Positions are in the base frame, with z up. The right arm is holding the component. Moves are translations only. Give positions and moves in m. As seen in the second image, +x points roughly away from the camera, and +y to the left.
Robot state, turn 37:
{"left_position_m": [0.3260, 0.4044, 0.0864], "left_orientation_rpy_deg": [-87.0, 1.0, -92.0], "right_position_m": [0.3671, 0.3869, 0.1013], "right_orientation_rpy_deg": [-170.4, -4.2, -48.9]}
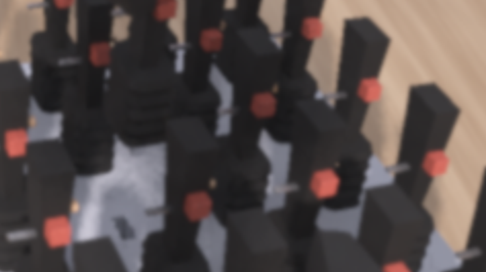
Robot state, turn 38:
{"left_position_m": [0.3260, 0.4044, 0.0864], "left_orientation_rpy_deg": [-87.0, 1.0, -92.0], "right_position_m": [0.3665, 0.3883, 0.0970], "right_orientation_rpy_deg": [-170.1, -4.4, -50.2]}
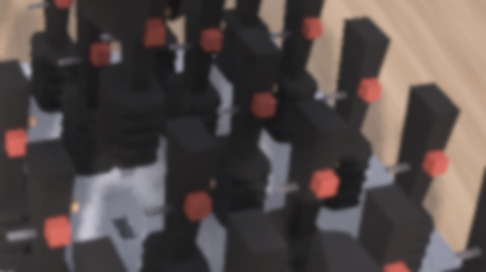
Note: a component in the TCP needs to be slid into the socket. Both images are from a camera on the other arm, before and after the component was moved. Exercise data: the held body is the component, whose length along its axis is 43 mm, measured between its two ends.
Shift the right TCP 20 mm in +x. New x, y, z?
[0.3865, 0.3883, 0.0970]
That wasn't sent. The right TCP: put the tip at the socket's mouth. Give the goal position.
[0.3673, 0.3870, 0.0820]
